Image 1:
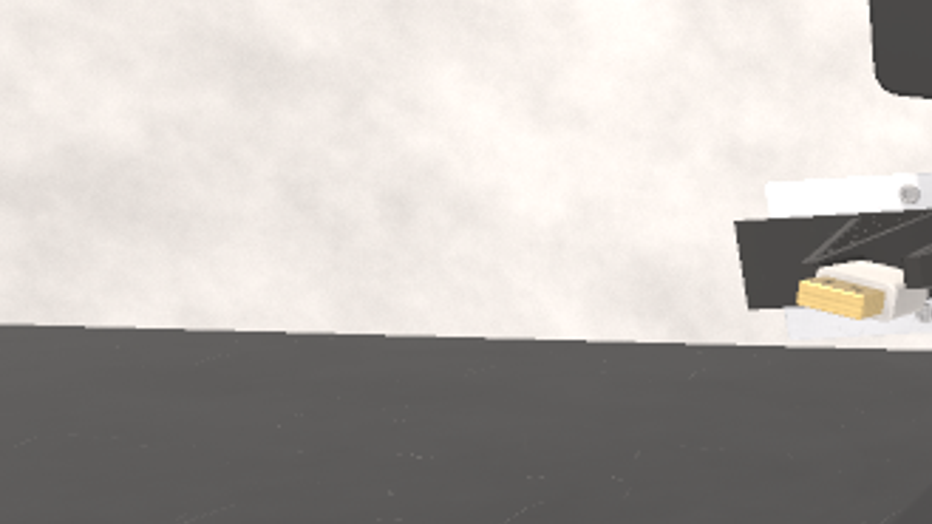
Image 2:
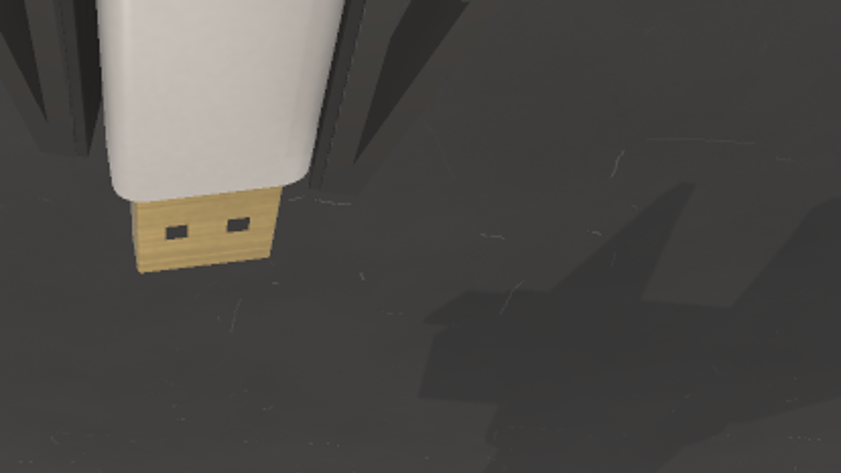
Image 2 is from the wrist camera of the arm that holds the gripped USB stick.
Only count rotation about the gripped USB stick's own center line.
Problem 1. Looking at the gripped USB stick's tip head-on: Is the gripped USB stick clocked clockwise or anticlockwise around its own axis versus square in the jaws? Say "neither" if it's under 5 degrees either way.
Clockwise
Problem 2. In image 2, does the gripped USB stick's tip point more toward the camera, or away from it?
Away
